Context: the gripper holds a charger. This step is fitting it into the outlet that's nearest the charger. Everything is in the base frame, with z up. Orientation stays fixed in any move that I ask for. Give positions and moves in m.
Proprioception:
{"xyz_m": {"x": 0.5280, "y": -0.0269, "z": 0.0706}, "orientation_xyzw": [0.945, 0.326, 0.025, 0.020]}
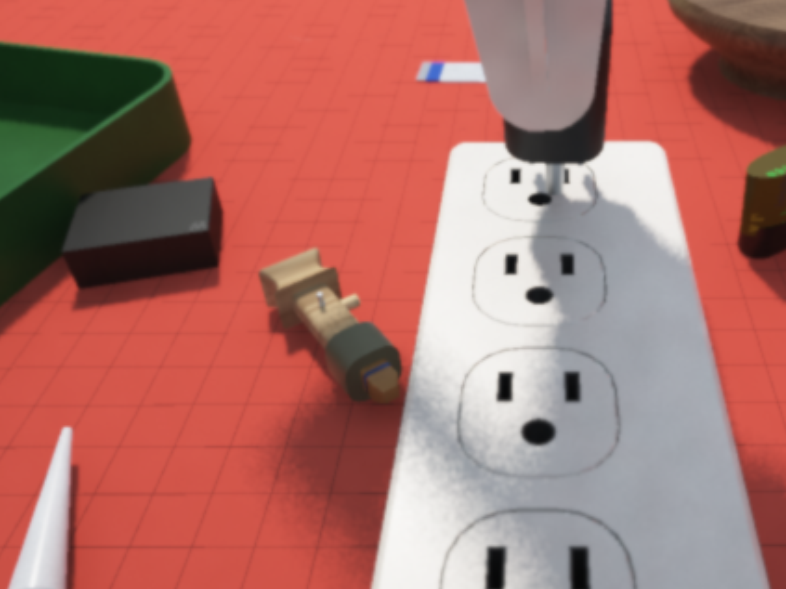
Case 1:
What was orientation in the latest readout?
[0.945, 0.326, 0.025, 0.020]
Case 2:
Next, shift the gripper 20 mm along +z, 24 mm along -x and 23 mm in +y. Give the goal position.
{"x": 0.5040, "y": -0.0039, "z": 0.0906}
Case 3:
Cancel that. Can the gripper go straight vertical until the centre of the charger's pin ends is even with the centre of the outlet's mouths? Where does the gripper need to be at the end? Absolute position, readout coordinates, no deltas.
{"x": 0.5280, "y": -0.0269, "z": 0.0679}
